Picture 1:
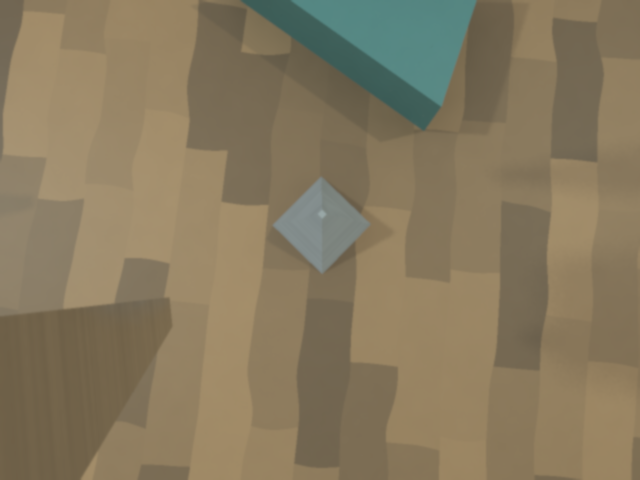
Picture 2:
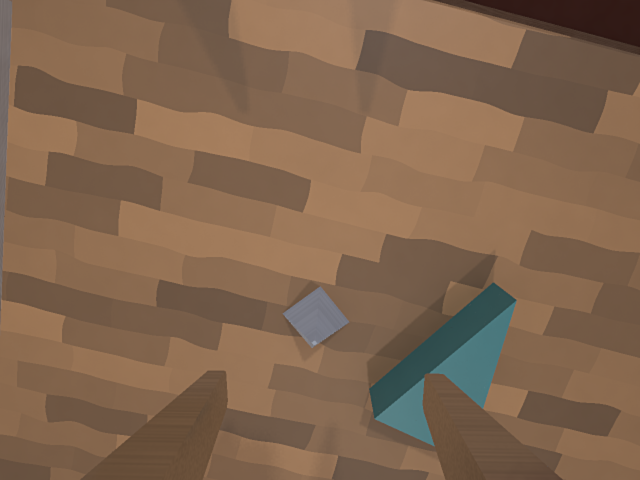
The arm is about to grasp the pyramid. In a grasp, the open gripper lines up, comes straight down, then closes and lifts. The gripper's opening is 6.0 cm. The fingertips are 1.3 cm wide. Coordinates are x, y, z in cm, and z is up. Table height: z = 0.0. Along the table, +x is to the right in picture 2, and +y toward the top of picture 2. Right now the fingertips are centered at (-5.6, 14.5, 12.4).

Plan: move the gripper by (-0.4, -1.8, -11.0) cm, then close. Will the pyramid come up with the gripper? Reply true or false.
false
